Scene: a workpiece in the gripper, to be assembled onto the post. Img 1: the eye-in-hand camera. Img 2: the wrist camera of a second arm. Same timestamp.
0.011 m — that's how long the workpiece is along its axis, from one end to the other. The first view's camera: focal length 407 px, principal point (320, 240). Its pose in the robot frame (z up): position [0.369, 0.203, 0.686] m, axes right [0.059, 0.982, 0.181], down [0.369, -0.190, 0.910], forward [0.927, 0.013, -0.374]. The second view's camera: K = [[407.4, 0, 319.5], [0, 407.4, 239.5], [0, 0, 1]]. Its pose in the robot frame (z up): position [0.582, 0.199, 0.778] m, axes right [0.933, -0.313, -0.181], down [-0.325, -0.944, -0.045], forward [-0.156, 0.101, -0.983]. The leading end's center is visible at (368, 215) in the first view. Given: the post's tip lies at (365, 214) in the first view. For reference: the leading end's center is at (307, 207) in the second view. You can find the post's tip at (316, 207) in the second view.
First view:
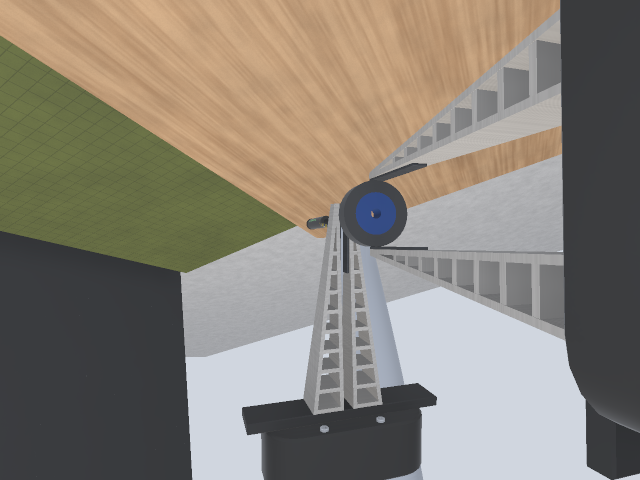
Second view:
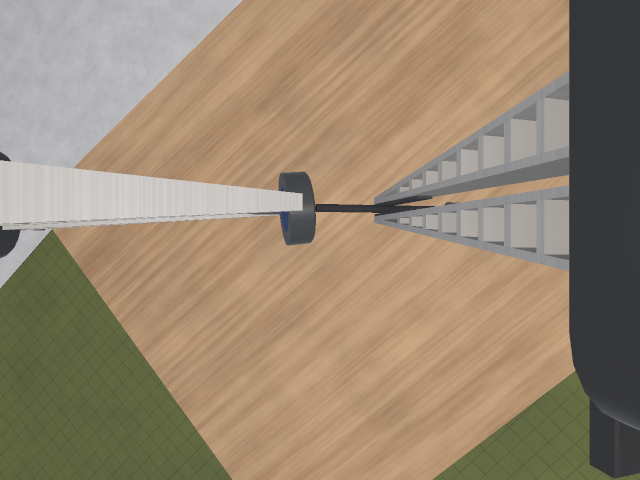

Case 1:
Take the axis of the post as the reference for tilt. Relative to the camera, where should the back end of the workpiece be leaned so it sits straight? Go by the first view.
Away from the camera
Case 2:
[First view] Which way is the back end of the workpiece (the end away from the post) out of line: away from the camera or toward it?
Toward it
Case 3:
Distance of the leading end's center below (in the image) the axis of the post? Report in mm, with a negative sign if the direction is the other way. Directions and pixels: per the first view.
0.5
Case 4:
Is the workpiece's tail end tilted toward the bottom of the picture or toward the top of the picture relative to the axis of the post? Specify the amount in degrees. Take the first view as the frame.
Up, 1°
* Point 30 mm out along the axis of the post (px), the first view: (393, 209)
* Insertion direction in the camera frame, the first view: [-0.30, 0.01, 0.95]
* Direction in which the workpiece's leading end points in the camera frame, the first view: [-0.20, 0.01, 0.98]
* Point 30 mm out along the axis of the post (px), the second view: (247, 206)
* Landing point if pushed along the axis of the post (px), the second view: (316, 207)
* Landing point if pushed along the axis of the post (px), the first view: (365, 215)
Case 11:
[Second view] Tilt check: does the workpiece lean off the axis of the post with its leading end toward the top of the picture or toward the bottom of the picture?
Up
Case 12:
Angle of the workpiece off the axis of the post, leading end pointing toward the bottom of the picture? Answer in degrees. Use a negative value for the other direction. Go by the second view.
-6
